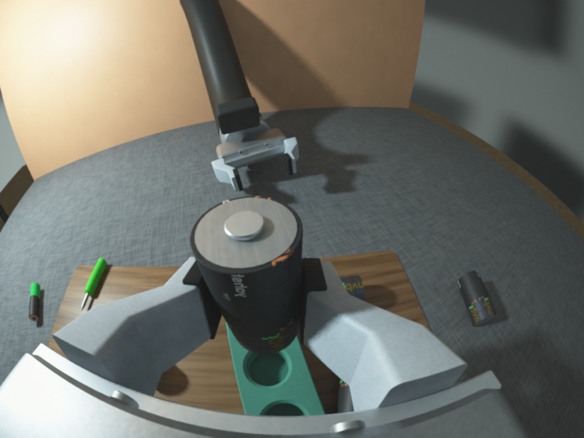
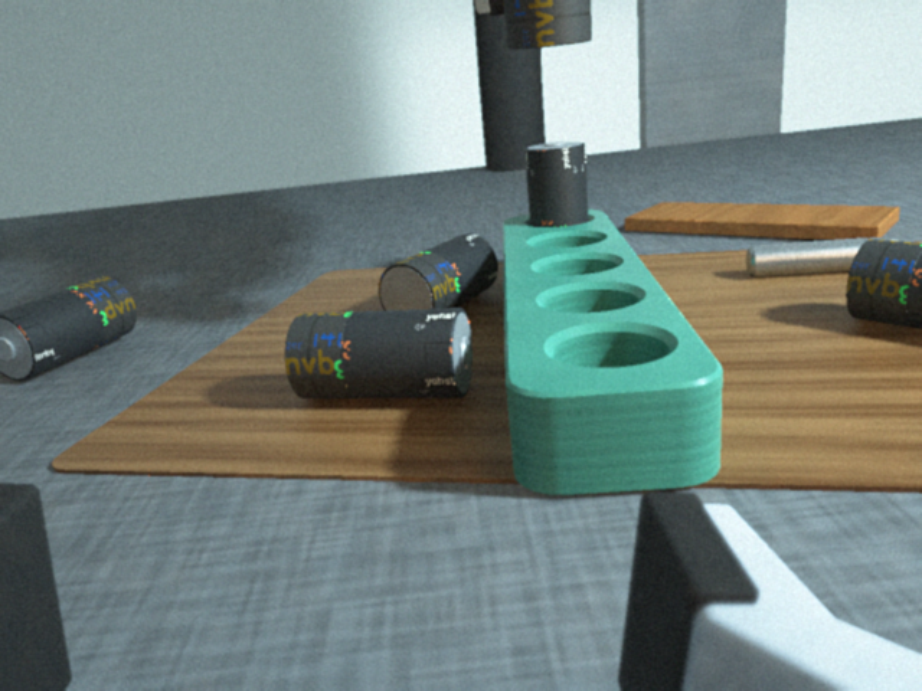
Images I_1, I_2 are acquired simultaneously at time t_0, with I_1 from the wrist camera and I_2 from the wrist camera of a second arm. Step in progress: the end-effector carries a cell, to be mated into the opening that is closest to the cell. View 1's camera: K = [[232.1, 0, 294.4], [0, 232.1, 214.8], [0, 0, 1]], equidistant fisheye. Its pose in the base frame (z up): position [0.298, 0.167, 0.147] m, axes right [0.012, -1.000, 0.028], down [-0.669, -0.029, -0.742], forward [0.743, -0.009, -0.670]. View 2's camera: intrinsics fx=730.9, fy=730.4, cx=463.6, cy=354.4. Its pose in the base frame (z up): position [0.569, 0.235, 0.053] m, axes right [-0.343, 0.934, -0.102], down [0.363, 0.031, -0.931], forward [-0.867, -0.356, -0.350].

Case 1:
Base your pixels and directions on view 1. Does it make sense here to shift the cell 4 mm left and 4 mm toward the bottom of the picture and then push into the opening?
No. Swing the cell's top 3° toward the bottom of the picture, pivoting on its tip. Then make that move, and push it straight in.
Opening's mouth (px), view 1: [267, 365]
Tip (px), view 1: [265, 323]
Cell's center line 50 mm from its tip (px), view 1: [244, 227]
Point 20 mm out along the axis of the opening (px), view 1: [264, 359]
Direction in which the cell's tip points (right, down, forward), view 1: [0.00, 0.78, 0.62]
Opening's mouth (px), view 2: [576, 263]
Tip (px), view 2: [549, 45]
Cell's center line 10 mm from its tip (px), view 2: [547, 9]
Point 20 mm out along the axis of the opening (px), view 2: [573, 204]
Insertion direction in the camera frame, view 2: [0.10, 0.93, 0.35]
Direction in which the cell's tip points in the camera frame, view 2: [0.10, 0.91, 0.41]
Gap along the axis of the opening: 69 mm
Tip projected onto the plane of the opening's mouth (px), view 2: [561, 266]
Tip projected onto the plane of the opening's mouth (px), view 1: [274, 360]
